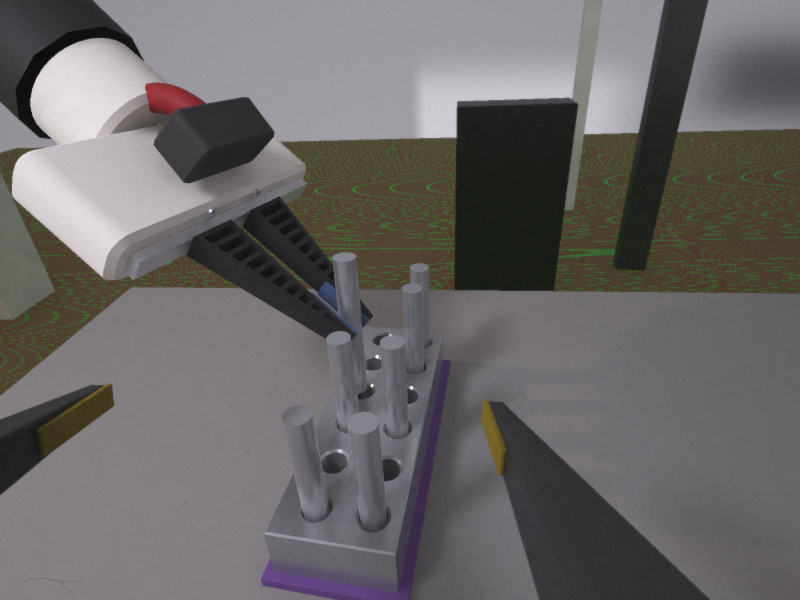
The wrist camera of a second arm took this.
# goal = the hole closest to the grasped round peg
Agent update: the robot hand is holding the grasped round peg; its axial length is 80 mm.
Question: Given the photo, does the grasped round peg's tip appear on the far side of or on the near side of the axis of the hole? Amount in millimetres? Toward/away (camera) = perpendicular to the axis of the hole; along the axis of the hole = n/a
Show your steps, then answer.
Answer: Tip at (357, 387), hole at (362, 390)
Gap along the axis ≈ 5.0 mm
Pushed straight in, it lands at (357, 394)
Its miss has a component of 3.2 px to the near side
Scale that way ≈ 1.15 px/mm
Offset = 3.2 / 1.15 = 2.8 mm
Final answer: 2.8 mm to the near side
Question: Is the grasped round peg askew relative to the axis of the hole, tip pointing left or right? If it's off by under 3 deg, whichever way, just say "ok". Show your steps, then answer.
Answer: Tip at (357, 387)
50 mm back along its center line: (349, 310)
If it were straight, that would be at (348, 311)
The difference has a component of 1.3 px right
At about 1.96 px/mm, that's 1.3 / 1.96 = 0.7 mm
Its top leans asin(0.7 / 50) = 1° that way, so its tip points left
Final answer: ok
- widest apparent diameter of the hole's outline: 22 px
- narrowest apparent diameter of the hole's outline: 15 px
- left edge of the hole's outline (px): (351, 391)
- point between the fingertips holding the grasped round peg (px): (358, 332)
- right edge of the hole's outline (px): (373, 388)
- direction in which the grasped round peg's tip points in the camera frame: [0.03, 0.88, 0.48]
